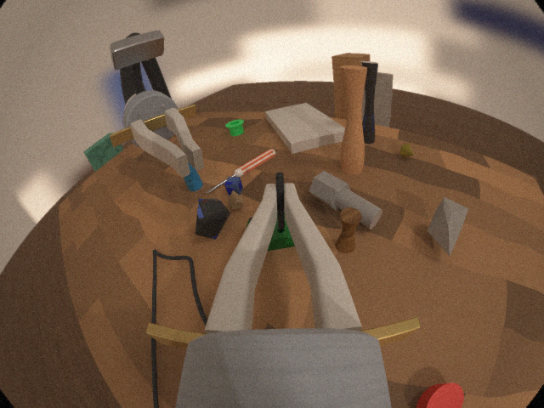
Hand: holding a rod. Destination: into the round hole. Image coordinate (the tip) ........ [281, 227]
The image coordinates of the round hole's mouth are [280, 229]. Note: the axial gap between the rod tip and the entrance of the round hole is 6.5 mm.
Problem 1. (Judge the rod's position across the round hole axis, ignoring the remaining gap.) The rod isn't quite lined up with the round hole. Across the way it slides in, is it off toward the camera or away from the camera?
toward
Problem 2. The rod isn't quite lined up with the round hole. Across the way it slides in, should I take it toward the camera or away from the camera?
away
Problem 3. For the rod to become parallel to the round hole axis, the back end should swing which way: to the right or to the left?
left
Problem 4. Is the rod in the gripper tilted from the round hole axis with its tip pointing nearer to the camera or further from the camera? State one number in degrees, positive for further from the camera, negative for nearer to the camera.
-8
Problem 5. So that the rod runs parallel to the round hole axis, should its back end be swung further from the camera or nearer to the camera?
nearer
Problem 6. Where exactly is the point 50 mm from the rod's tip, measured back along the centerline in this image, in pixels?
[279, 178]
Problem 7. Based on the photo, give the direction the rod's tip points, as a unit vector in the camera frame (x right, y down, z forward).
[0.05, 0.83, 0.56]
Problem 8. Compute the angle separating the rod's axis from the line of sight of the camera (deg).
48°
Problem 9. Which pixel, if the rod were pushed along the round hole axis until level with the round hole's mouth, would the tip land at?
[282, 231]
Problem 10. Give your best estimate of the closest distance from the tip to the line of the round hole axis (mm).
2.8 mm
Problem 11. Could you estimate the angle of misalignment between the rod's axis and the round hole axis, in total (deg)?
11°
